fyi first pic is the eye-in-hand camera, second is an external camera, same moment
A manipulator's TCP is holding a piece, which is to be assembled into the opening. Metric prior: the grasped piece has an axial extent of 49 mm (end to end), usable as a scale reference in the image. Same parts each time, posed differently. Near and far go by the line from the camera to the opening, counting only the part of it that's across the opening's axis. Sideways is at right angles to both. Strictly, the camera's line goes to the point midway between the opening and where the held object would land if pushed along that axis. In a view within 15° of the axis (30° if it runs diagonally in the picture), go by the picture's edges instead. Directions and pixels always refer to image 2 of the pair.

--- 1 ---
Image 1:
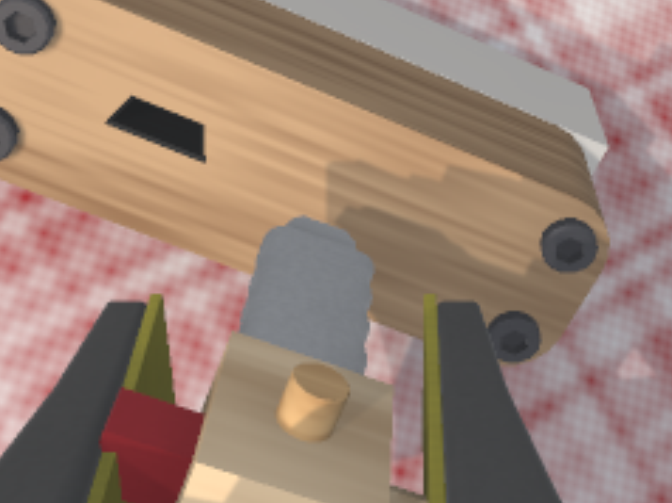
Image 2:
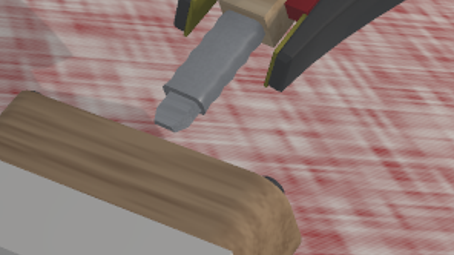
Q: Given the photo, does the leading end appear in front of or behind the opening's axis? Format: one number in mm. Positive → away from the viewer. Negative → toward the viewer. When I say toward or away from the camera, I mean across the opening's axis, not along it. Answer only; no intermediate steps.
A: 11

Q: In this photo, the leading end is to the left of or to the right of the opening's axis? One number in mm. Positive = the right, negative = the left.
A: -16

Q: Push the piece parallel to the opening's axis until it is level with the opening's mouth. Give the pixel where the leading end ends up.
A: (138, 156)

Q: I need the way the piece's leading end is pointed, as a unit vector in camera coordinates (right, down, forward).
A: [-0.53, 0.73, -0.43]

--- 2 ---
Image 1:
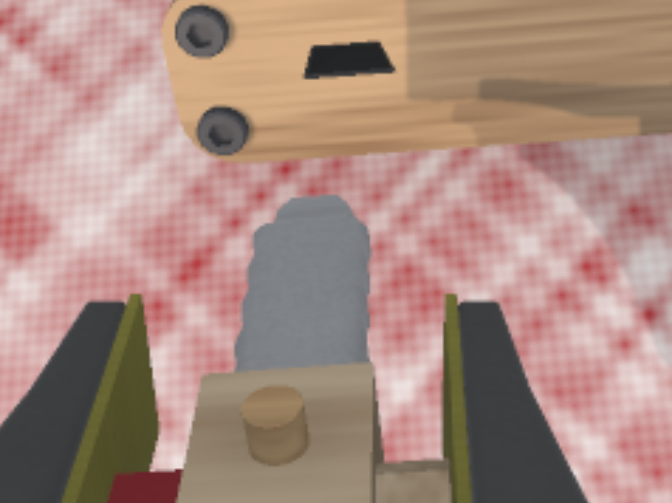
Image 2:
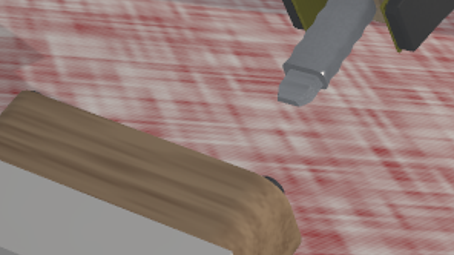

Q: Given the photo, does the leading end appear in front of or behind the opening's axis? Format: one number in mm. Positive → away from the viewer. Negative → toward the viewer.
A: 1

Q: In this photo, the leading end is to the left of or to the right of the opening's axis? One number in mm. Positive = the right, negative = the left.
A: 2

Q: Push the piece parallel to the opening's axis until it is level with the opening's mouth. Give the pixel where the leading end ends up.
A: (217, 192)

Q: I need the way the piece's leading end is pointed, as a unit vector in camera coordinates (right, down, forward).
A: [-0.46, 0.73, -0.50]

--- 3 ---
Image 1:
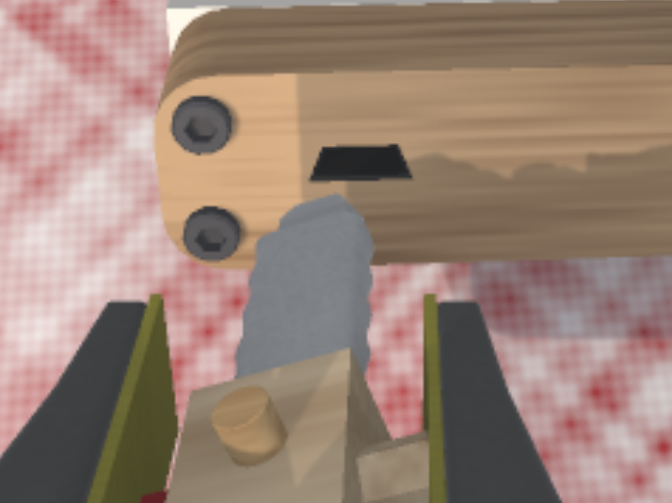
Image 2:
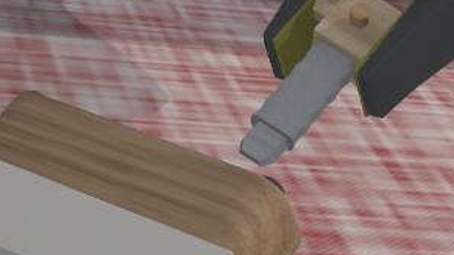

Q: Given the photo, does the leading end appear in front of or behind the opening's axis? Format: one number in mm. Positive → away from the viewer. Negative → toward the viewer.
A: -3

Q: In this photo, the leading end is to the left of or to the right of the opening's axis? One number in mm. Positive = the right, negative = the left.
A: 3

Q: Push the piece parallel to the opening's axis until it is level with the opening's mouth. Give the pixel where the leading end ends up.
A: (225, 189)

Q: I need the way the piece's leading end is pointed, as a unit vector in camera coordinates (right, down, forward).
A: [-0.55, 0.69, -0.47]
